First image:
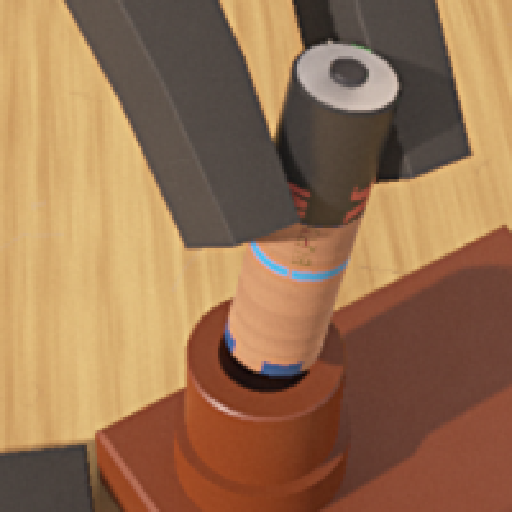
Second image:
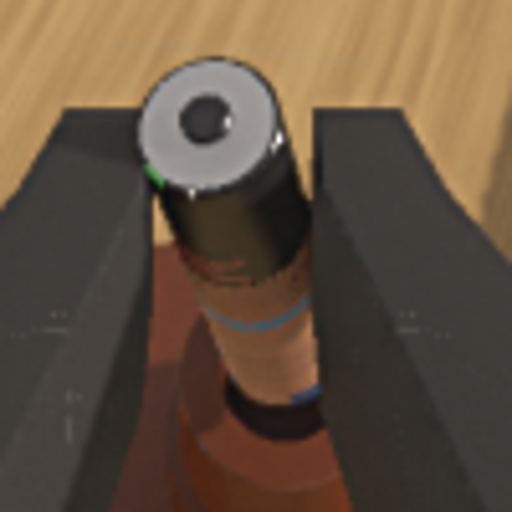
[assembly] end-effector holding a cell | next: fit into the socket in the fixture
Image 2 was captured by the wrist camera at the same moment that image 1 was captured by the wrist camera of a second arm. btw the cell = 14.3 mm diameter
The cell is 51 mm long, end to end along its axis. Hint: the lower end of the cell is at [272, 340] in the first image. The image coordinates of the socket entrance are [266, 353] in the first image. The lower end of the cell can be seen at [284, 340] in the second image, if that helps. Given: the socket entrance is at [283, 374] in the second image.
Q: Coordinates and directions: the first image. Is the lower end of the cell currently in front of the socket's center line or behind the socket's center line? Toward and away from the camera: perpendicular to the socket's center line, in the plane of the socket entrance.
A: In front
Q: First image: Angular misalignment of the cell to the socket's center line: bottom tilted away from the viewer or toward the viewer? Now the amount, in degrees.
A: Toward, 5°
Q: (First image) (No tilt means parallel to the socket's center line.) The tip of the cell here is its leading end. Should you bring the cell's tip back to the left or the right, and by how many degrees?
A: The right, 9°
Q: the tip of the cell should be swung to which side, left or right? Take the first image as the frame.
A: right
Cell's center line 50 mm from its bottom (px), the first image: [347, 76]
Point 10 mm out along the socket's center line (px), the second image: [285, 339]
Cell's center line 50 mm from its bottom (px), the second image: [207, 123]
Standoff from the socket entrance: 5.3 mm
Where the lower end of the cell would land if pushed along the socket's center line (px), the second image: [283, 359]
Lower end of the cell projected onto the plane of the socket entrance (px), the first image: [271, 361]
